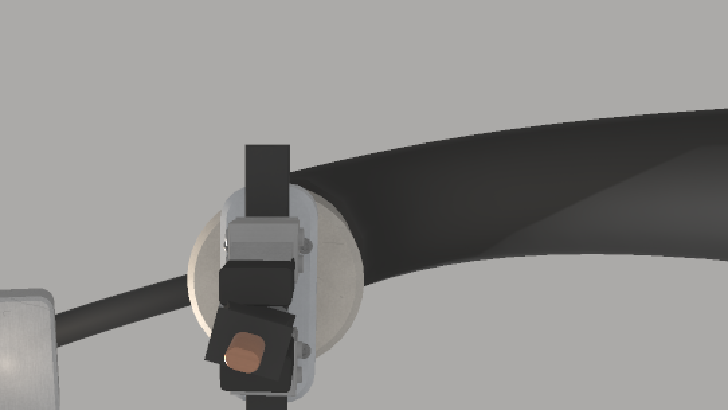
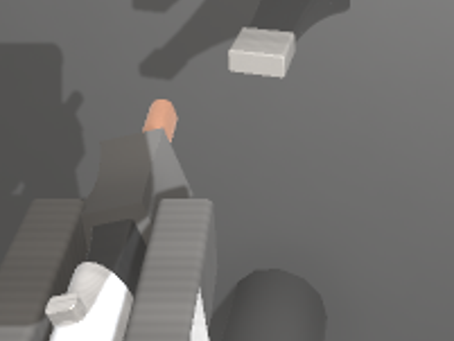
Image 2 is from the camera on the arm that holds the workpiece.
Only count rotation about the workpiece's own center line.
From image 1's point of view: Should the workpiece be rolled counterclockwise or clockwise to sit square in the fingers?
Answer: Counterclockwise
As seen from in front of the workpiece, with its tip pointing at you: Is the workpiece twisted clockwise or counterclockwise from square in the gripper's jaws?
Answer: Clockwise
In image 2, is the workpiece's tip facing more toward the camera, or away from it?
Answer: Away
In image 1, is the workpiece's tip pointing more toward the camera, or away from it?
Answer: Toward
